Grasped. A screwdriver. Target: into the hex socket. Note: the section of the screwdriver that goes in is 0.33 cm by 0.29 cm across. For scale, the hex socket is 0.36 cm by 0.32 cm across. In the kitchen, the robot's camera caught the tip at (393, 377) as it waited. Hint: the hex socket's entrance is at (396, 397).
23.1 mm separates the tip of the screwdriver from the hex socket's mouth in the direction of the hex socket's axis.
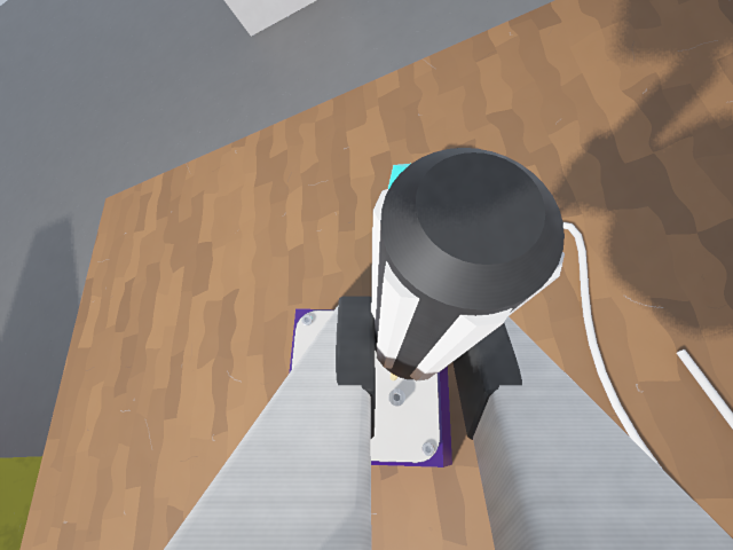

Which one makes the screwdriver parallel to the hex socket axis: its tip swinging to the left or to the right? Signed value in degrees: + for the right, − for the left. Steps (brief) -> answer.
Tip at (393, 377)
50 mm back along its center line: (403, 358)
If it were straight, that would be at (403, 355)
The difference has a component of 0.8 px to the left
At about 3.42 px/mm, that's 0.8 / 3.42 = 0.2 mm
Its rear end leans asin(0.2 / 50) = 0° that way
=> 0

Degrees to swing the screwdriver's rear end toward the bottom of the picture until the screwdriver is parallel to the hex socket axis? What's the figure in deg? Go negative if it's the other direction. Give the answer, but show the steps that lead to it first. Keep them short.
Tip at (393, 377)
50 mm back along its center line: (403, 358)
If it were straight, that would be at (403, 355)
The difference has a component of 2.3 px toward the bottom of the picture
At about 3.44 px/mm, that's 2.3 / 3.44 = 0.7 mm
Its rear end leans asin(0.7 / 50) = 1° that way, so its tip points toward the top of the picture
=> -1

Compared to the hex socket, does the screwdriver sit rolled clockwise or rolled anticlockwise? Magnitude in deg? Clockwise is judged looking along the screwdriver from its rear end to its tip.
Hard to tell from this view: probably between 20 deg clockwise and 18 deg anticlockwise. A closer look or another angle would help.

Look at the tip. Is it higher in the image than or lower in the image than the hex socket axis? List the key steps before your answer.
Tip at (393, 377), hex socket at (396, 397)
Gap along the axis ≈ 23.1 mm
Pushed straight in, it lands at (390, 383)
Its miss has a component of 14.0 px toward the top of the picture
Scale that way ≈ 2.23 px/mm
Offset = 14.0 / 2.23 = 6.3 mm
=> Higher

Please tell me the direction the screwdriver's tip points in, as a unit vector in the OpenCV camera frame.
[0.01, 0.36, 0.93]
